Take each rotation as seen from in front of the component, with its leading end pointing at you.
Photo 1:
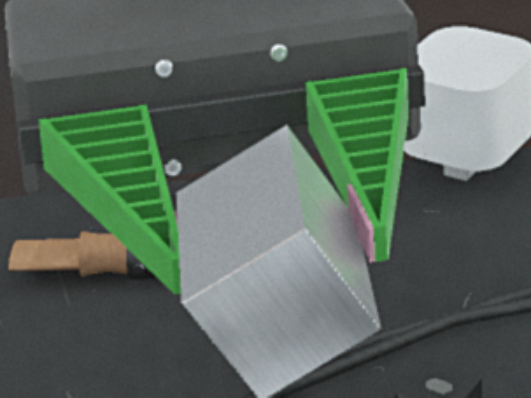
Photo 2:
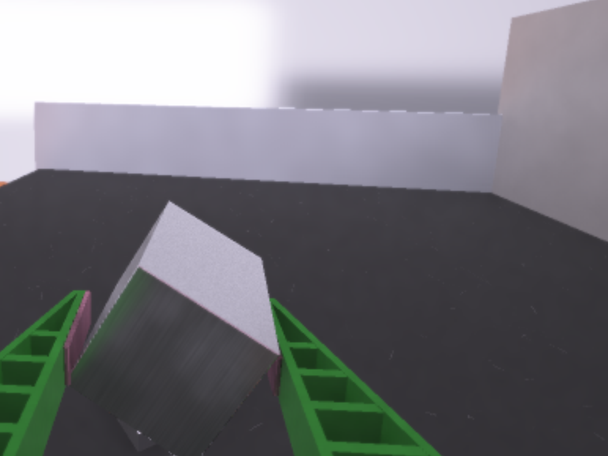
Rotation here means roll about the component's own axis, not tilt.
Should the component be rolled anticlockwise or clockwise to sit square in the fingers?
clockwise
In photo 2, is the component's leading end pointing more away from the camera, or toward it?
away
